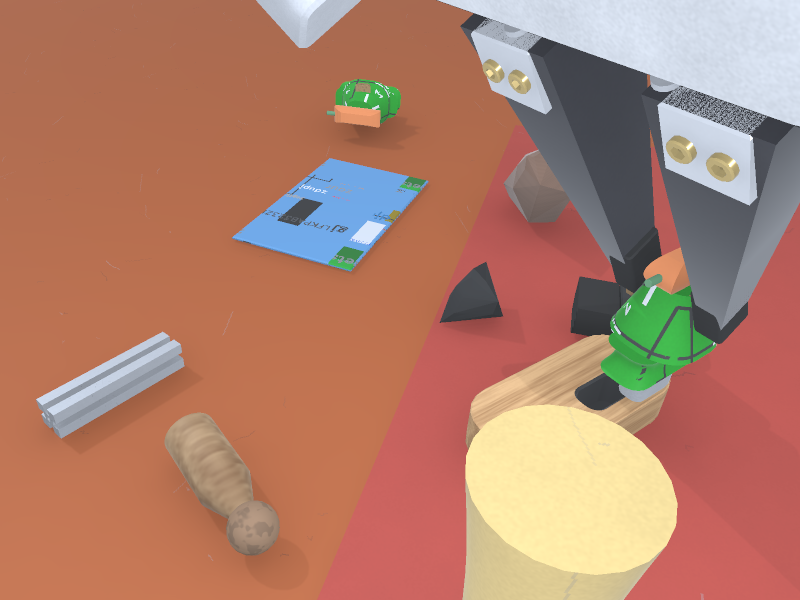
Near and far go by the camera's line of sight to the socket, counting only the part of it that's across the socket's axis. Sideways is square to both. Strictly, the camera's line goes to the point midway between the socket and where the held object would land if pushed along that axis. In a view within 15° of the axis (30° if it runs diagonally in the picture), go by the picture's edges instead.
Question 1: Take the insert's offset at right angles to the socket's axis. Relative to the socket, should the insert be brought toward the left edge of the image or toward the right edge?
It should be brought toward the left edge.

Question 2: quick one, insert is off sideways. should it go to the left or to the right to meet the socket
to the left

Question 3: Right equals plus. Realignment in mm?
-11 mm

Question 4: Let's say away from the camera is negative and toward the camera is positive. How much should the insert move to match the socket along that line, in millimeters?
+8 mm

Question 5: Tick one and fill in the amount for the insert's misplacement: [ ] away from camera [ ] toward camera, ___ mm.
Away from camera, 8 mm

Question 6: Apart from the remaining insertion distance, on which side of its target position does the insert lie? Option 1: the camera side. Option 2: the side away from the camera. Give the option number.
2
